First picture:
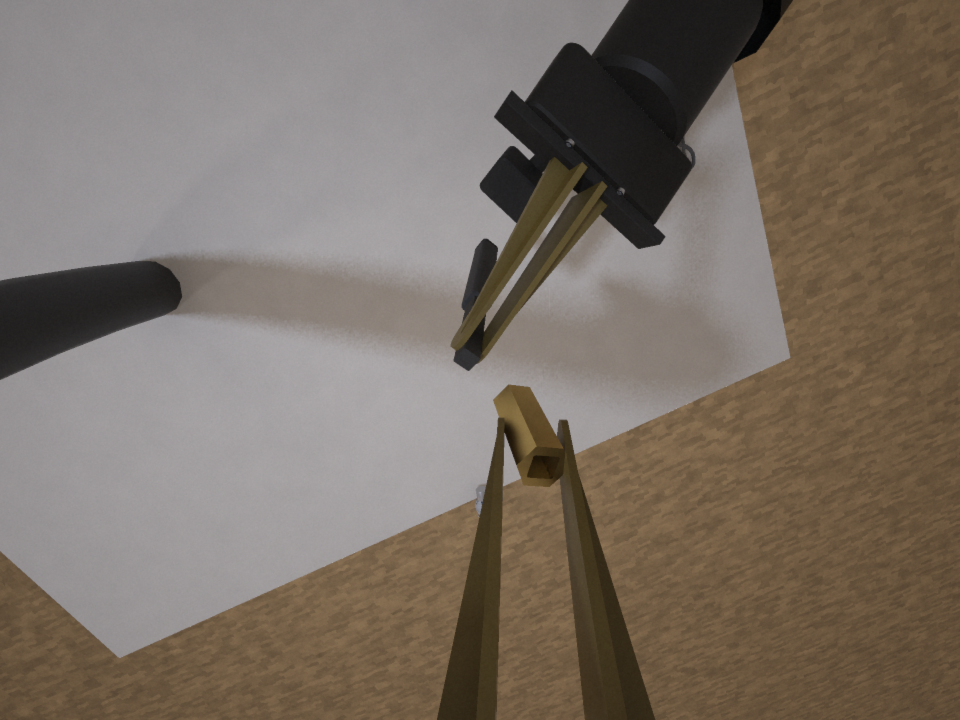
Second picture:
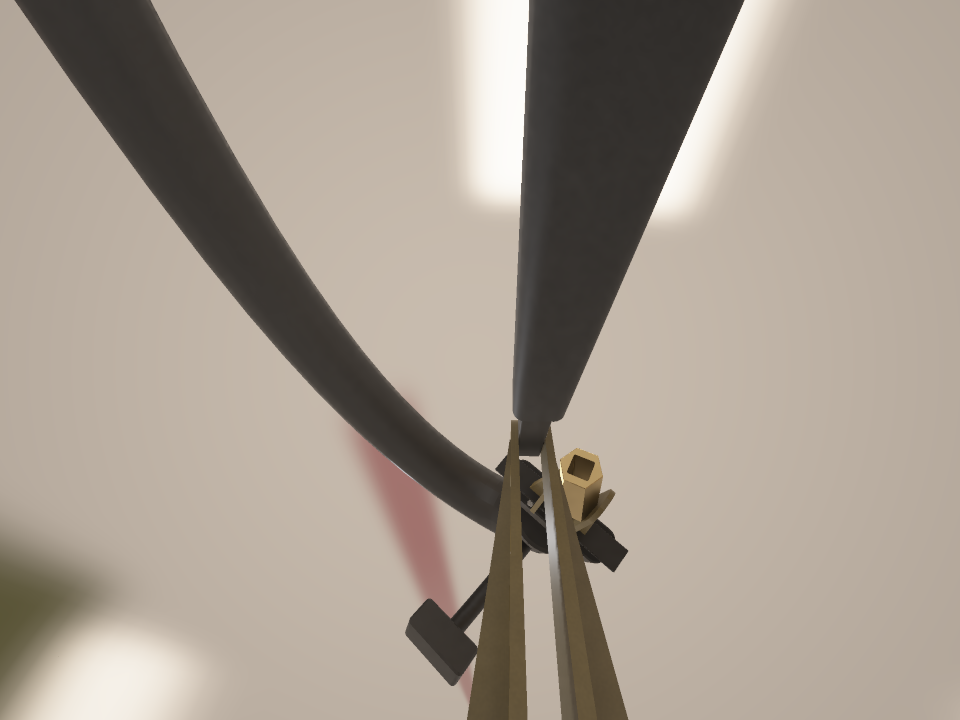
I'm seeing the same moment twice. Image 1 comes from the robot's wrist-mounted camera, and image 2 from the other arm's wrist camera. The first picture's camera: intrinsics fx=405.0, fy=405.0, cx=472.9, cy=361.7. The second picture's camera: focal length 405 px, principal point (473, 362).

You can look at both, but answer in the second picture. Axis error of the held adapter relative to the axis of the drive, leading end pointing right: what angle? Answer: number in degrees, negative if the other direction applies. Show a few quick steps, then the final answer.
Leading end at (581, 467)
30 mm back along its center line: (578, 493)
If it were straight, that would be at (571, 478)
The difference has a component of 5.5 px right
At about 1.99 px/mm, that's 5.5 / 1.99 = 2.8 mm
Its rear end leans asin(2.8 / 30) = 5° that way, so its leading end points left
Final answer: -5

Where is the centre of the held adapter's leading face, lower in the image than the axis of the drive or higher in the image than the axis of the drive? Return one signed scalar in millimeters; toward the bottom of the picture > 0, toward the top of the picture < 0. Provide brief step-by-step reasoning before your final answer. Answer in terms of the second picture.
Leading end at (581, 467), drive at (528, 444)
Gap along the axis ≈ 16.7 mm
Pushed straight on, it lands at (587, 459)
Its miss has a component of 16.0 px toward the bottom of the picture
Scale that way ≈ 2.42 px/mm
Offset = 16.0 / 2.42 = 6.6 mm
Final answer: 6.6

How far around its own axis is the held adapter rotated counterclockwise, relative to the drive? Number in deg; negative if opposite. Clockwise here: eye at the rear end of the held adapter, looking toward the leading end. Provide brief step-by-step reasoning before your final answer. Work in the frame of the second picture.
Across its leading end, its midline runs from (561, 459) to (601, 475)
Matched to the drive, that would run from (559, 467) to (602, 467)
So it's rolled about 25° counterclockwise
Final answer: 25

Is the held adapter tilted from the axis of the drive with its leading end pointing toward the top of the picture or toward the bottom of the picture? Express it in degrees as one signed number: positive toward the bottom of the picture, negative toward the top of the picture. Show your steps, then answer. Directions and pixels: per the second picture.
Leading end at (581, 467)
30 mm back along its center line: (578, 493)
If it were straight, that would be at (571, 478)
The difference has a component of 15.0 px toward the bottom of the picture
At about 2.04 px/mm, that's 15.0 / 2.04 = 7.4 mm
Its rear end leans asin(7.4 / 30) = 14° that way, so its leading end points toward the top of the picture
Final answer: -14
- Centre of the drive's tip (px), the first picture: (466, 359)
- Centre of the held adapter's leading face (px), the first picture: (514, 402)
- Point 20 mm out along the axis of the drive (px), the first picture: (462, 385)
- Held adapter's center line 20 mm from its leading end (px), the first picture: (525, 428)
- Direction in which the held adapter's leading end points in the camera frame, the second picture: [-0.16, -0.63, -0.76]
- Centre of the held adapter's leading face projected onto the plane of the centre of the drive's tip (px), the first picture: (514, 380)

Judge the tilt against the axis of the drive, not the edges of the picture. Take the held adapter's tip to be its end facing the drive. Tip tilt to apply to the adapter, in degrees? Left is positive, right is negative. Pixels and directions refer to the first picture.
-13°

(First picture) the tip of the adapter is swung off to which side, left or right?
left
